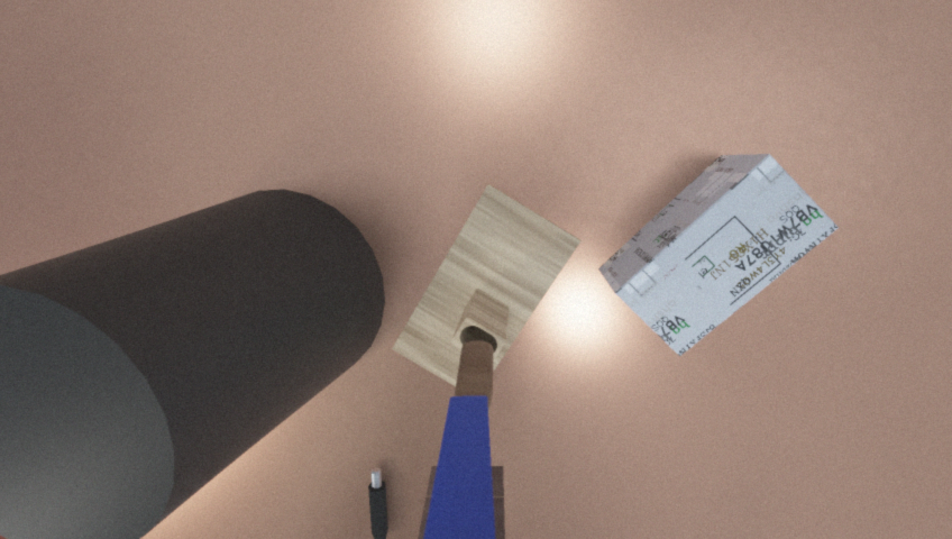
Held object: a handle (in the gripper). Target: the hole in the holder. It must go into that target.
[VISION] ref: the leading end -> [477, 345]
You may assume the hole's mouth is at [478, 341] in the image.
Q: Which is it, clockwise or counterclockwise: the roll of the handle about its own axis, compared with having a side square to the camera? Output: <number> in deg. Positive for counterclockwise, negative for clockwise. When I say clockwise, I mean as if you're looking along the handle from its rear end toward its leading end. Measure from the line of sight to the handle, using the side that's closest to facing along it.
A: 6
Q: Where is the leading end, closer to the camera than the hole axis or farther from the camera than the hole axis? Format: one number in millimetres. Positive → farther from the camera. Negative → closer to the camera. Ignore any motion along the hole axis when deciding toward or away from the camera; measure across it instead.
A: 2
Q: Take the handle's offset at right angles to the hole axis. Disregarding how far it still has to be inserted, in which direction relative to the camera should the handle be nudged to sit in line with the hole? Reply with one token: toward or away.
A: toward
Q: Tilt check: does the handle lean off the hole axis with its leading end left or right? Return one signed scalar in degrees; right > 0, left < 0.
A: -4
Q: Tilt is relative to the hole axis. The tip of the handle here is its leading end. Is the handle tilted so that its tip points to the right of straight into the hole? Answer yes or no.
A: no
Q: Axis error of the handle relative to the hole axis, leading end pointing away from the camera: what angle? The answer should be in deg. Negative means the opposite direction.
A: -1
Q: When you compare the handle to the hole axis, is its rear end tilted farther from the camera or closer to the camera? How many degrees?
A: 1° farther
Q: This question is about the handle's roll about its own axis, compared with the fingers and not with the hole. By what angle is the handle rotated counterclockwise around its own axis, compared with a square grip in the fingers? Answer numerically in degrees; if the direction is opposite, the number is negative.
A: 0
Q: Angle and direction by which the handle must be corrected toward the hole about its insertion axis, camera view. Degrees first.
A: 32° clockwise
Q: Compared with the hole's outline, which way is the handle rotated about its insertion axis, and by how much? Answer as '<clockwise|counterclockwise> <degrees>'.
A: counterclockwise 32
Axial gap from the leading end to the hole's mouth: 0 mm
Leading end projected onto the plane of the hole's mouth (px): [477, 345]
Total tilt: 4°
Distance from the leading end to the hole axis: 2 mm
